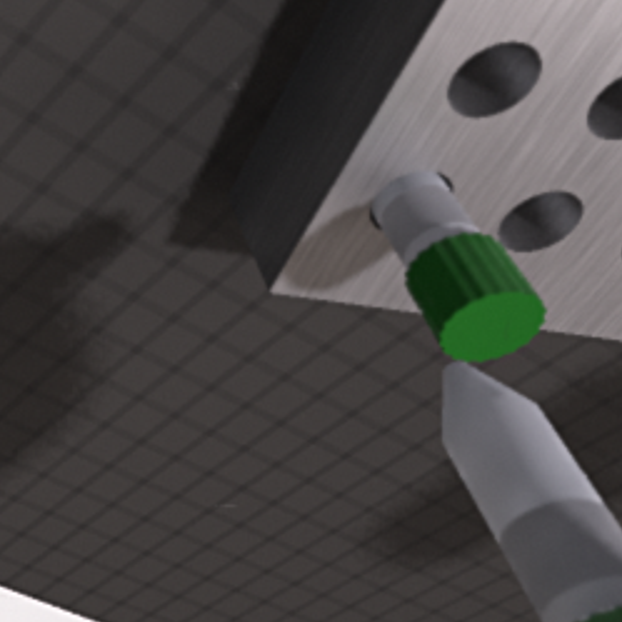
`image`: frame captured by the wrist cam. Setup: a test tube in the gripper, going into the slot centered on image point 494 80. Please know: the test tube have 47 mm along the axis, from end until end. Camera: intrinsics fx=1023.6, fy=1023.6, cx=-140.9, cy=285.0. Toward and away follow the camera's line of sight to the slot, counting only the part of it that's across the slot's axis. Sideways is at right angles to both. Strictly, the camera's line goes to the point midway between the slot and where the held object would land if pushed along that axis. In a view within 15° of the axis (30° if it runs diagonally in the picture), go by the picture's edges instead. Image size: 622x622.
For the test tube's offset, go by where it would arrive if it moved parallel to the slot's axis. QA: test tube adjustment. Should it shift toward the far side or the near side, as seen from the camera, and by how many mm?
Near side, 1.9 mm
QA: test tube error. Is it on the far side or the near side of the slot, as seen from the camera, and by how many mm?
Far side, 1.9 mm
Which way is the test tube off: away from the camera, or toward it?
away
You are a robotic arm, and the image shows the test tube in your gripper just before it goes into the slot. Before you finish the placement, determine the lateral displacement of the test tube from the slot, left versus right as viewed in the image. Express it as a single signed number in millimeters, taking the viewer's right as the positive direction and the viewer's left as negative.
-22.4 mm
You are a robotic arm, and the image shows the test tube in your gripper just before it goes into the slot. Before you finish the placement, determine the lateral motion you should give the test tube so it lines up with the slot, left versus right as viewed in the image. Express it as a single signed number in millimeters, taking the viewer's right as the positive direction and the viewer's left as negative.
+22.4 mm
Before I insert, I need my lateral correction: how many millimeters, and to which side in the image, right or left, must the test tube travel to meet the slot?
22.4 mm, right
